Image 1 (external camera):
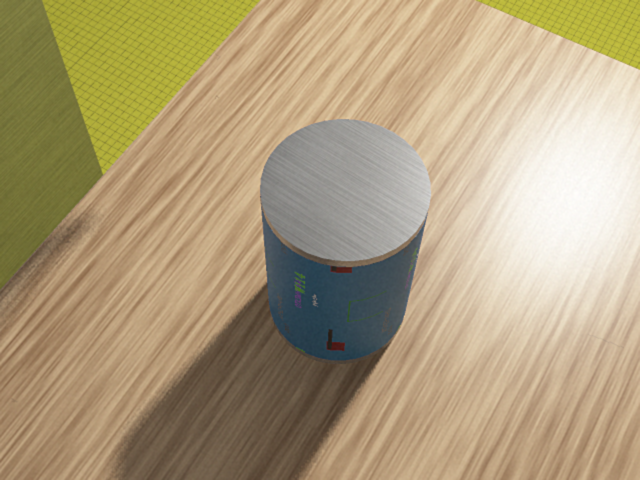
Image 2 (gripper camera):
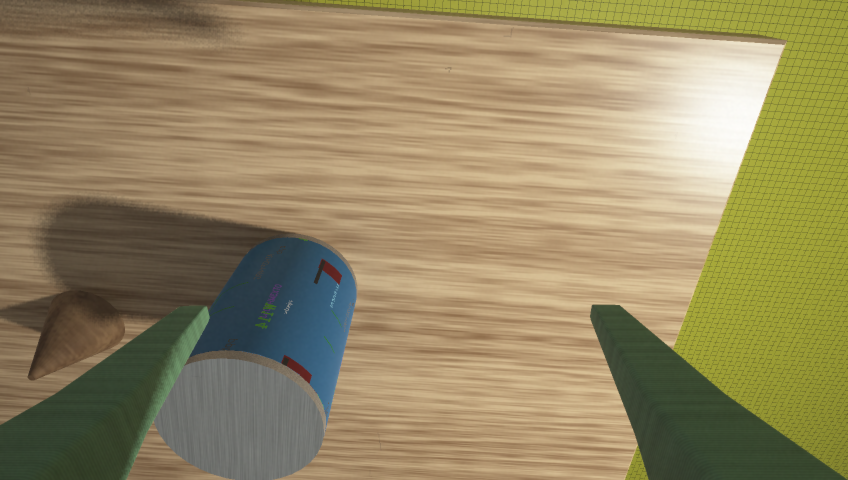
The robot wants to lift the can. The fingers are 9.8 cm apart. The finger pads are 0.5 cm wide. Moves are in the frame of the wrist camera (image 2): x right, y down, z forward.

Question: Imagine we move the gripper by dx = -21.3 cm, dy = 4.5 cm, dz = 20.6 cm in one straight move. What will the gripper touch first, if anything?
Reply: The can

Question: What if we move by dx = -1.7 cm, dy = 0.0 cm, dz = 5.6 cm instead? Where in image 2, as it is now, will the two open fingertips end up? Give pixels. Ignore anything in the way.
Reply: [225, 290] and [493, 289]

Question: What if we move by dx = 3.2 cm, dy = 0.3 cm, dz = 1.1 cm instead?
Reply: [337, 317] and [692, 316]
